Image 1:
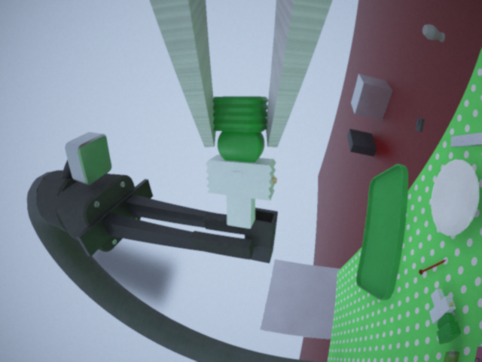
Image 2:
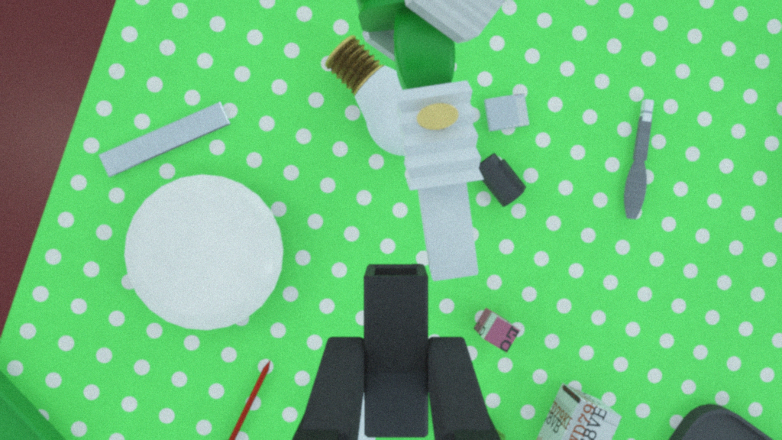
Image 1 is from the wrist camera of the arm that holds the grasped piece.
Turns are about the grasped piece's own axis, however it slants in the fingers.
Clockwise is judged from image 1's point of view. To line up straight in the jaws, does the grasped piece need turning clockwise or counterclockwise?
Counterclockwise
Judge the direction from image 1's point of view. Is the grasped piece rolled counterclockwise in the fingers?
No
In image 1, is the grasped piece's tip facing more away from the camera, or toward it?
Away
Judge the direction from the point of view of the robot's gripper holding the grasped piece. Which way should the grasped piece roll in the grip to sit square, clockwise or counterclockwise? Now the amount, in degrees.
Counterclockwise, 17 degrees
